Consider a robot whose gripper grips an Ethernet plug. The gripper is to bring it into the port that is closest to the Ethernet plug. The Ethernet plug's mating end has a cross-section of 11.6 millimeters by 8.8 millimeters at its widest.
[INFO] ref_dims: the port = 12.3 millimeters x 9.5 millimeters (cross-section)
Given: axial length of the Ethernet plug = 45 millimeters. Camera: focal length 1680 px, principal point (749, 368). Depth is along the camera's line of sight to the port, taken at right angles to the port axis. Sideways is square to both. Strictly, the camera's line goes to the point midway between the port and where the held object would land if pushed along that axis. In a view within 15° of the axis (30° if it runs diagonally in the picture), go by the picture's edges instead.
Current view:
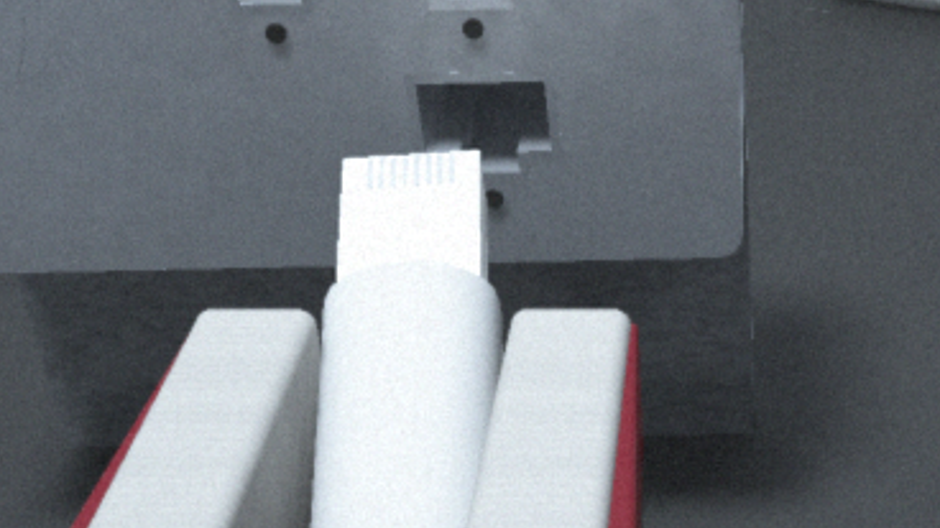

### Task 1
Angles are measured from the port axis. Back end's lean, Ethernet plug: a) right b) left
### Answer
a
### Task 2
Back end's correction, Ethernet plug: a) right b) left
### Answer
b
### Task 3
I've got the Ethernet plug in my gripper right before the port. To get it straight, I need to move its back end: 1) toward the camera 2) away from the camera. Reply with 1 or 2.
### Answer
1
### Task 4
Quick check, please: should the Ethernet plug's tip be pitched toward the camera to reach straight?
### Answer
No
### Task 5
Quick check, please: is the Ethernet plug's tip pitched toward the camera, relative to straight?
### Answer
Yes
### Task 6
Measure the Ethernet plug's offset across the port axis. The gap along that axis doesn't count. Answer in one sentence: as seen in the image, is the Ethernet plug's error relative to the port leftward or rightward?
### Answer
Its error is leftward.
